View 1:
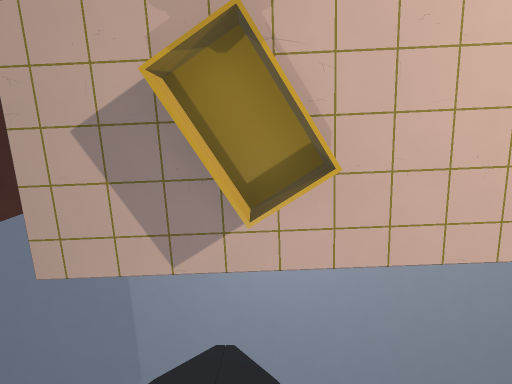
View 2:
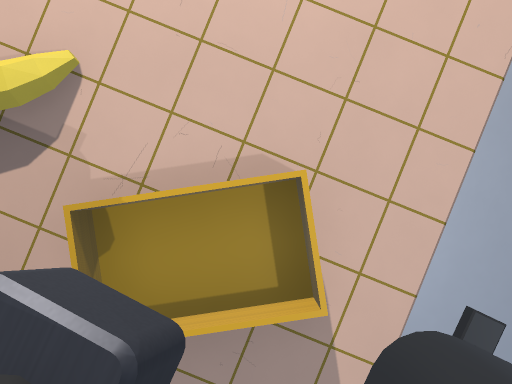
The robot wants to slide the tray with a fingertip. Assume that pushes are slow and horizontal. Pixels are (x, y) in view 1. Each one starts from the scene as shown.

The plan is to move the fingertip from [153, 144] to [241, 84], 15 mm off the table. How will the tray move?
It slides, and turns clockwise by about 40° (seen from above).

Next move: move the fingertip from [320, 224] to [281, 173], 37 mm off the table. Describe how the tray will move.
It slides along with almost no turn.

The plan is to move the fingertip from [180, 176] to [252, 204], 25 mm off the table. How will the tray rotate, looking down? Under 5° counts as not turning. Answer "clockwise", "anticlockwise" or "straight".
anticlockwise

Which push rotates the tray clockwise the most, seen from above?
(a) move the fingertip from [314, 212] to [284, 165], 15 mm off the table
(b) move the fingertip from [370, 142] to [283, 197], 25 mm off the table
(b)

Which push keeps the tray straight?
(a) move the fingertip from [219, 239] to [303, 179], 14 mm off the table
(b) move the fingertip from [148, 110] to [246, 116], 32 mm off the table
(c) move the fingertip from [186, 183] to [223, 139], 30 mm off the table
(c)

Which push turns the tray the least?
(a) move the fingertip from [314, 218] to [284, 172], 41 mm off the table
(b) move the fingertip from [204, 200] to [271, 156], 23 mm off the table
(a)
